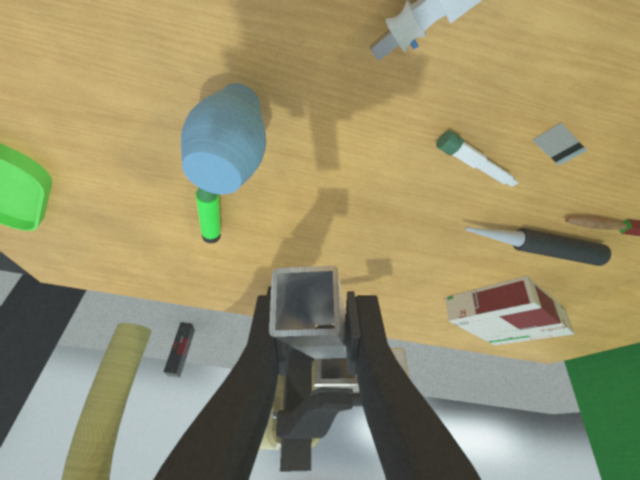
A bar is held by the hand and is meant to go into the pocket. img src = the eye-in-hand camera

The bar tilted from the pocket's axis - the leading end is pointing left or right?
Right
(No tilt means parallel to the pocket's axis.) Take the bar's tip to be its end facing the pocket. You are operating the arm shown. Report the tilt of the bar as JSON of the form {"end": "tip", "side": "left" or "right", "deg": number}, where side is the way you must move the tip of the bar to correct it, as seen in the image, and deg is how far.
{"end": "tip", "side": "left", "deg": 3.7}
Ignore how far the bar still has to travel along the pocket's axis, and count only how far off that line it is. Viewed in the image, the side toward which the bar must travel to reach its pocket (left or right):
Right
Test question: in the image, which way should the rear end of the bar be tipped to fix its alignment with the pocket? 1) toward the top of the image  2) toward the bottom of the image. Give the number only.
1
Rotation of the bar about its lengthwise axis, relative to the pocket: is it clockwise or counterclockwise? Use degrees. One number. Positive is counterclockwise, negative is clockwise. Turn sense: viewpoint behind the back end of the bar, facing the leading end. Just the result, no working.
0.0
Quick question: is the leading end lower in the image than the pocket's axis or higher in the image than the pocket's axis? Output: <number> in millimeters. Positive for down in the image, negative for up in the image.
-4.3
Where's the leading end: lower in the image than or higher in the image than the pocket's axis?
Higher
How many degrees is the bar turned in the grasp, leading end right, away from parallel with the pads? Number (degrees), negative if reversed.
6.5
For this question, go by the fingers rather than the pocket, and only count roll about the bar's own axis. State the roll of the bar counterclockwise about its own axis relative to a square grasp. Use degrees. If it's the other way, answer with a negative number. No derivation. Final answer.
0.9
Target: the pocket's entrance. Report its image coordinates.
[337, 360]
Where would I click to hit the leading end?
[330, 339]
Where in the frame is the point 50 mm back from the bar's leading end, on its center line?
[316, 318]
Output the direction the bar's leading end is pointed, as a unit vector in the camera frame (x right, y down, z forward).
[0.11, 0.41, 0.91]
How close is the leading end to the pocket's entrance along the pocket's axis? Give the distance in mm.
Unclear from nearly end-on: probably 13 to 30 mm. A look from the side would help.
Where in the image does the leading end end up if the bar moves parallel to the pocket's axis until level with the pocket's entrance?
[330, 351]
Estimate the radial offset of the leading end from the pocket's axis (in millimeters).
5.2 mm
